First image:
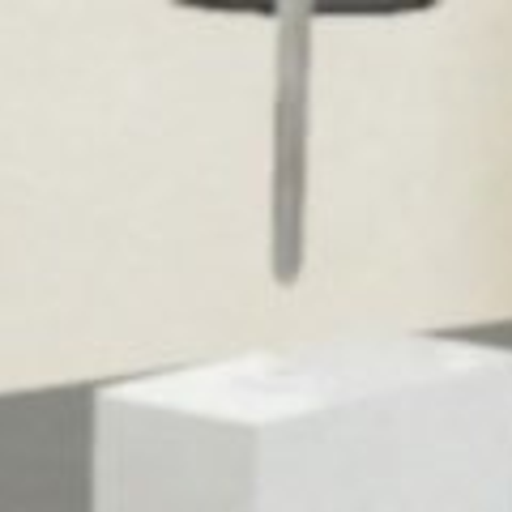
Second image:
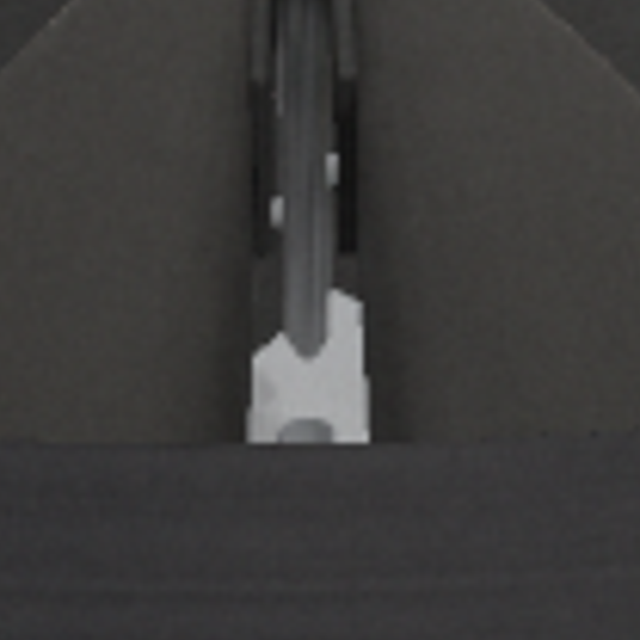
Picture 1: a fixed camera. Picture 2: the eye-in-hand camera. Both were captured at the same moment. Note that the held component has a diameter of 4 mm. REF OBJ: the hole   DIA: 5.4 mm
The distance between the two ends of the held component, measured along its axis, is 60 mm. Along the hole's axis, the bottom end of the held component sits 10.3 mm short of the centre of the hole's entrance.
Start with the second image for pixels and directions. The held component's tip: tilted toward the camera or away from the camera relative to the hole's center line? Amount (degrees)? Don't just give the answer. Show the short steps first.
If it were straight, the held component would be seen about 48° from end-on
It's seen about 48° from end-on
Its rear end leans 48 - 48 = 0°
Final answer: 0°

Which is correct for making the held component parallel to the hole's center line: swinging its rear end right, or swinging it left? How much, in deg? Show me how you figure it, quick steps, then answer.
Tip at [307, 352]
30 mm back along its center line: [303, 66]
If it were straight, that would be at [303, 66]
The difference has a component of 0.0 px left
At about 12.86 px/mm, that's 0.0 / 12.86 = 0.0 mm
Its rear end leans asin(0.0 / 30) = 0° that way
Final answer: 0°
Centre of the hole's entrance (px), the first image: [284, 372]
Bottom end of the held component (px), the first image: [286, 285]
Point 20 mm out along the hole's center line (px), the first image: [290, 200]
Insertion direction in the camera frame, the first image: [-0.02, 0.94, 0.35]
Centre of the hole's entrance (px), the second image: [307, 437]
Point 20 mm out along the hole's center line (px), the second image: [304, 271]
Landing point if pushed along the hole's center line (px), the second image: [308, 433]
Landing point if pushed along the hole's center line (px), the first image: [283, 373]
